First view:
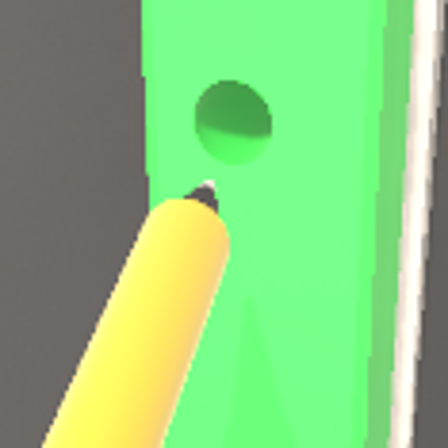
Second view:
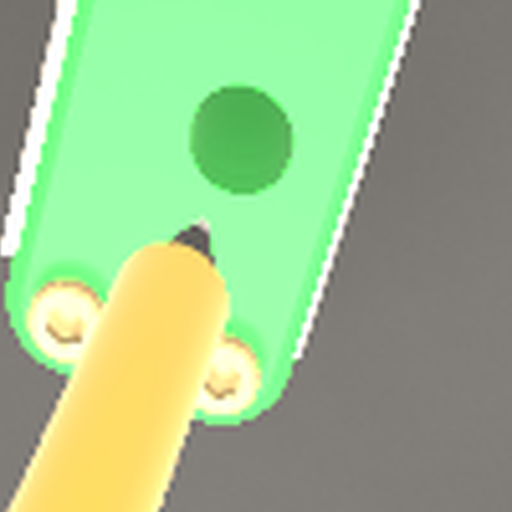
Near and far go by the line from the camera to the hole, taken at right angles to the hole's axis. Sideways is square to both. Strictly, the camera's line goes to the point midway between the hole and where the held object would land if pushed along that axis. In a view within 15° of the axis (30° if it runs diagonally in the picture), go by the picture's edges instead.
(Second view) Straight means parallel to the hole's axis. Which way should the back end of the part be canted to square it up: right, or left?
It should be canted right.

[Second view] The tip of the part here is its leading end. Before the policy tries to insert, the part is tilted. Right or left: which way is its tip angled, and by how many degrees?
Right, 3.8 degrees

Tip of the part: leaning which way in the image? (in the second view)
Right

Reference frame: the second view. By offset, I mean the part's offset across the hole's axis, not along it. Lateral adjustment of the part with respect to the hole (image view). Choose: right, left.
Right
